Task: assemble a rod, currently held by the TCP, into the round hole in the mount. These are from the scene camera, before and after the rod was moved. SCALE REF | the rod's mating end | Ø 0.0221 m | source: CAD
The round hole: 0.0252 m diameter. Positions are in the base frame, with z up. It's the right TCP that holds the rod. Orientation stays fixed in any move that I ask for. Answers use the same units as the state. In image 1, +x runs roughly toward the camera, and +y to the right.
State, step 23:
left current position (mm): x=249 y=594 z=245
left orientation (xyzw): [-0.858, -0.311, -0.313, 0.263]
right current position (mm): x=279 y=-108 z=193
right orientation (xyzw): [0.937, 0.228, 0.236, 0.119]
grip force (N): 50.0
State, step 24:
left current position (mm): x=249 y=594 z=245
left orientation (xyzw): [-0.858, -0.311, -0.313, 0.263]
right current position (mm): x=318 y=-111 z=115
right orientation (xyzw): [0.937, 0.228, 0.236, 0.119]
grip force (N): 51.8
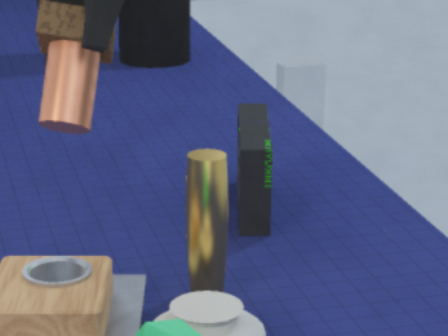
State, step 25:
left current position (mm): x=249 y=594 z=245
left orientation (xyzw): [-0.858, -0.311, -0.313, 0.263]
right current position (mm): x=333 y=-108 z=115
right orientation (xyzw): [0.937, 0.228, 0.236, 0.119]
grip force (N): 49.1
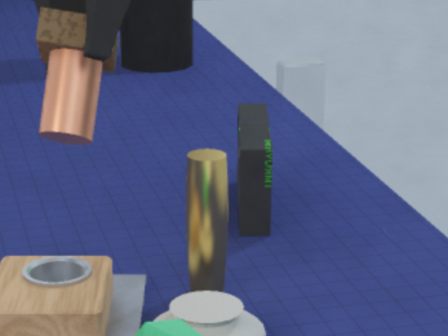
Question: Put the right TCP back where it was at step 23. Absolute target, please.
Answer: x=279 y=-108 z=193
